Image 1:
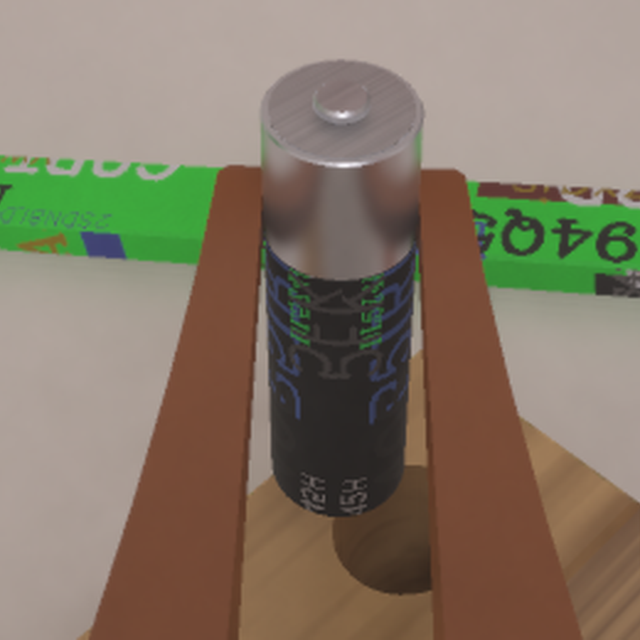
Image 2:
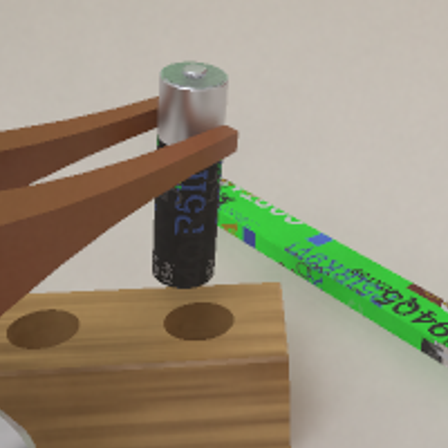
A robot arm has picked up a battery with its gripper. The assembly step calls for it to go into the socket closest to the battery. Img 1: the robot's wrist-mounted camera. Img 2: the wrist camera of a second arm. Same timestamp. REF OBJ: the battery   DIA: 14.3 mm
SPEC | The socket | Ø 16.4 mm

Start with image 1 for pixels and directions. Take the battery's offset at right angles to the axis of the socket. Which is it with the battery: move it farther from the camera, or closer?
Move it closer to the camera, 3 mm.
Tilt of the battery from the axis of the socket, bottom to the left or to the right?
Left
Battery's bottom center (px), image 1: (337, 461)
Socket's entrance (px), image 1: (405, 527)
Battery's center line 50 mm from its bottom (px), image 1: (341, 107)
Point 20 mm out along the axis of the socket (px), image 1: (384, 414)
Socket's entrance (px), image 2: (198, 321)
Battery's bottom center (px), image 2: (183, 271)
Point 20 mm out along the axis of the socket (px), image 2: (194, 245)
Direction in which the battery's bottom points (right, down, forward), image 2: [-0.12, 0.86, 0.49]
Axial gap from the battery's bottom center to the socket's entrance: 10 mm
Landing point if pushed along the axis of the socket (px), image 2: (185, 308)
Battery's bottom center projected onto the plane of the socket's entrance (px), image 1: (350, 516)
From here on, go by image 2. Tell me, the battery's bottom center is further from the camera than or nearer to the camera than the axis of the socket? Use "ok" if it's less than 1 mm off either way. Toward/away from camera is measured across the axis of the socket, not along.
Further
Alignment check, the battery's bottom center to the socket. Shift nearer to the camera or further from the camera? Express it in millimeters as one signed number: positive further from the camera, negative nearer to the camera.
-6
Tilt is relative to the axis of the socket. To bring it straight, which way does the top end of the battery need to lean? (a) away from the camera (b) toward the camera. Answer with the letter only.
a
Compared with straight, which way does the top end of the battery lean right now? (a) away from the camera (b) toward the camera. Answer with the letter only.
b
